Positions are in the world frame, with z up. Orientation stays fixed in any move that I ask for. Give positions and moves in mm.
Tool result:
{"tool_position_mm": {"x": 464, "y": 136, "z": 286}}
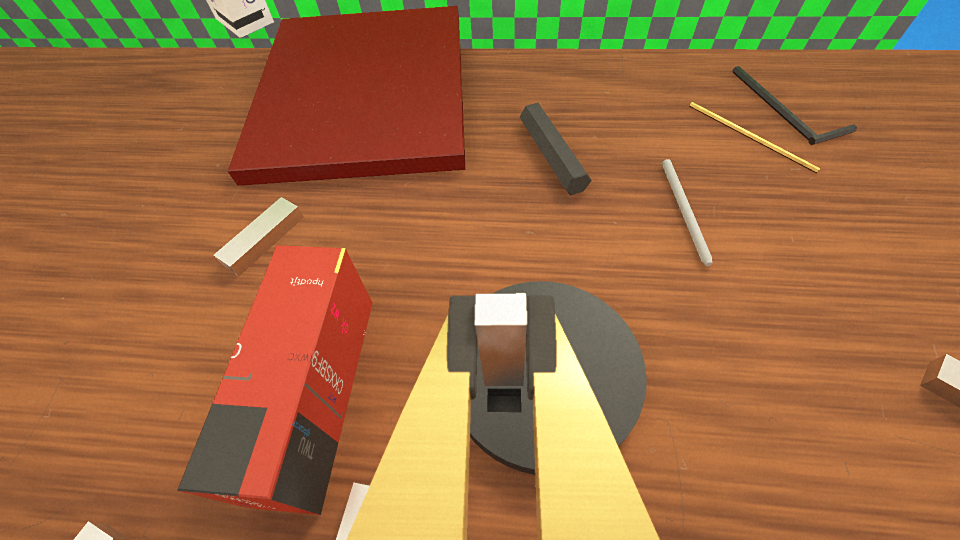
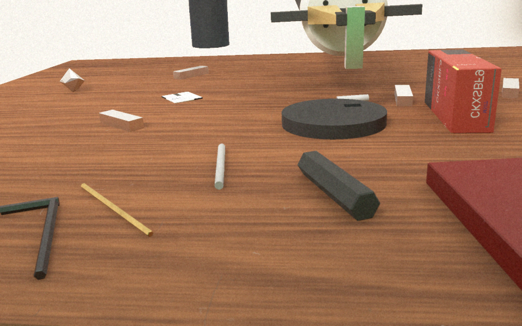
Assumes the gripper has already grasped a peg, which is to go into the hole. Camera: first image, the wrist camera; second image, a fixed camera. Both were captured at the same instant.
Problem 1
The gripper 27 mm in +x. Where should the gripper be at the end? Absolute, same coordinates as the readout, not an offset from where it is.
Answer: {"x": 491, "y": 136, "z": 286}
